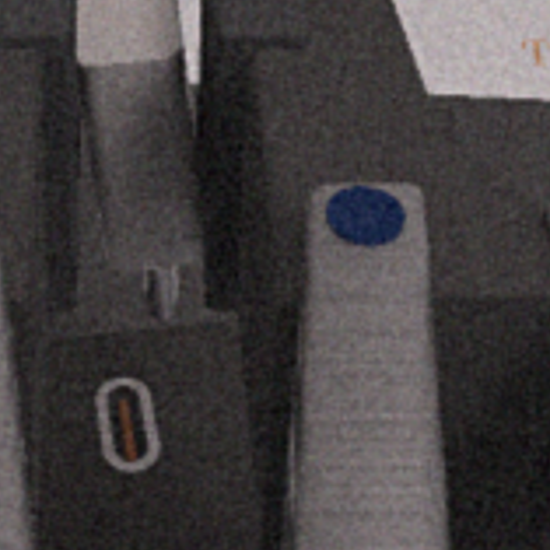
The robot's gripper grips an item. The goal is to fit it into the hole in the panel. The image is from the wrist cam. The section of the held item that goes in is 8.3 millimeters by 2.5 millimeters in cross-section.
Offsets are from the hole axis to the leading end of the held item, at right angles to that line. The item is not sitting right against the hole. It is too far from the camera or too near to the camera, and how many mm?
Too near to the camera, by 2 mm.

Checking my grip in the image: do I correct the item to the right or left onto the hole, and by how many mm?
Left, 4 mm

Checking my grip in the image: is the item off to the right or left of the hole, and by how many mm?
Right, 4 mm

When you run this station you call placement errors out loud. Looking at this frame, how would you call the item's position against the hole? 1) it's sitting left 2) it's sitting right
2

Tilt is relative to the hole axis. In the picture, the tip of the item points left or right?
right

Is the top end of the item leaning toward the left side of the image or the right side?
Left side

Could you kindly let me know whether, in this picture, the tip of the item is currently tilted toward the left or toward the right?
The tip is tilted toward the right.

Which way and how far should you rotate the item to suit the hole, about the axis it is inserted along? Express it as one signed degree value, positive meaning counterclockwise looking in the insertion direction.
+7°

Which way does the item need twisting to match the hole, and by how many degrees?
Counterclockwise, 7°
